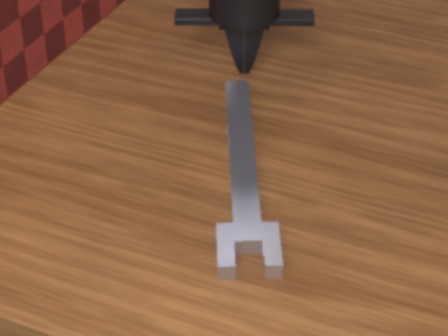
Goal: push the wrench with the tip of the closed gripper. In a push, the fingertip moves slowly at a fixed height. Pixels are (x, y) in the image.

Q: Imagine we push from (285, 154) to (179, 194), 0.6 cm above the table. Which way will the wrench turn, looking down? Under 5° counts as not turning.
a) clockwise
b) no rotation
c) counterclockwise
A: c
